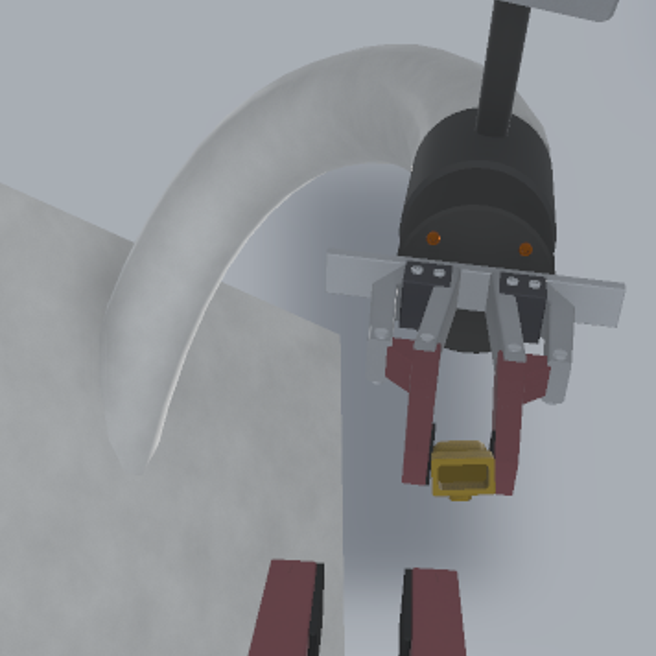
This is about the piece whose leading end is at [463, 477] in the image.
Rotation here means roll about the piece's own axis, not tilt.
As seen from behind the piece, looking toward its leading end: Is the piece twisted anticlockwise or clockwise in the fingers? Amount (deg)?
Clockwise, 8°

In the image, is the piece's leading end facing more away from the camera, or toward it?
Toward
